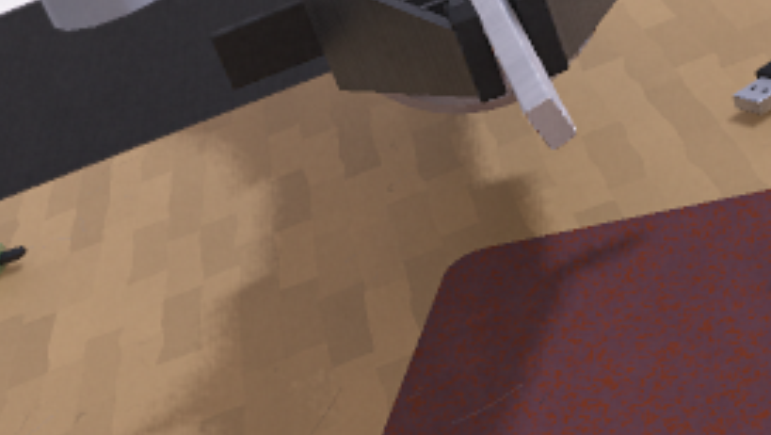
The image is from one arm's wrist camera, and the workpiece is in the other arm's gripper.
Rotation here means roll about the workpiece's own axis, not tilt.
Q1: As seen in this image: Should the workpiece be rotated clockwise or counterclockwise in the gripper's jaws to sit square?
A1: Clockwise
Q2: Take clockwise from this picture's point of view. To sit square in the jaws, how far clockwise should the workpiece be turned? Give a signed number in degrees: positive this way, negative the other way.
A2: 16
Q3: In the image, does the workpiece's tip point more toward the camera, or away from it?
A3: Toward
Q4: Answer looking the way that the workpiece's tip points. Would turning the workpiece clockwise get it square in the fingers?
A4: No
